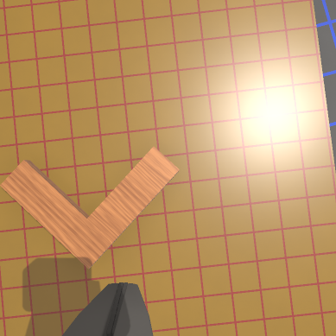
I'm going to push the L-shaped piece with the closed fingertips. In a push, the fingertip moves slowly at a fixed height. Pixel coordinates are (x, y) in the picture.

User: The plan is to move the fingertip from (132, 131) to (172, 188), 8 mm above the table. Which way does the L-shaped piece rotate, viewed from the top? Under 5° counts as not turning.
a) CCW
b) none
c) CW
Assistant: c
